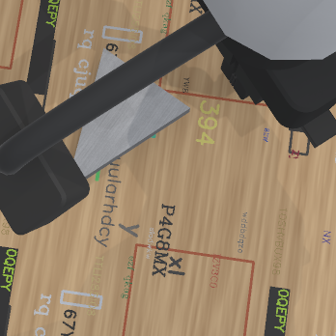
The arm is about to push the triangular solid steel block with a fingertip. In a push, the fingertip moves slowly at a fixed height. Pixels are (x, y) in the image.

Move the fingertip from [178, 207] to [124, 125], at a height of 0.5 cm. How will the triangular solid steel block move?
It slides along with almost no turn.

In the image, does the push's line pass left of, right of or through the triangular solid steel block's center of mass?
Through it

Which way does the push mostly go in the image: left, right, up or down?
up
